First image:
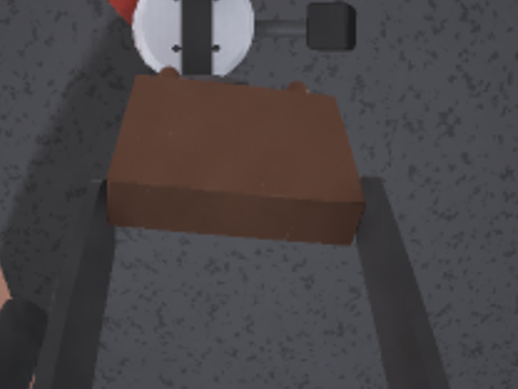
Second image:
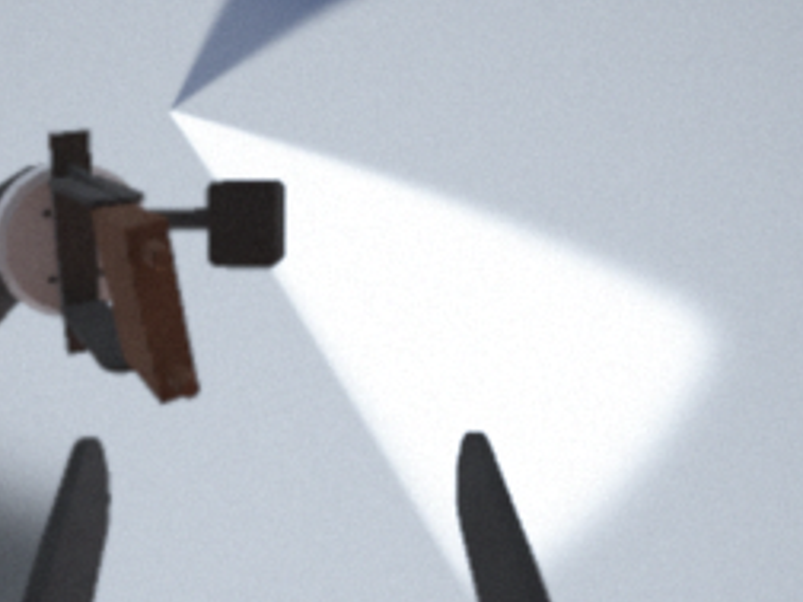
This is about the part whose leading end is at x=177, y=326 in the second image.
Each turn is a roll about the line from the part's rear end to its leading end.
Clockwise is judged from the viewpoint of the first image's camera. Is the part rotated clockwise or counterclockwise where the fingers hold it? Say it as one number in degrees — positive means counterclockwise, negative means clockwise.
-8.2
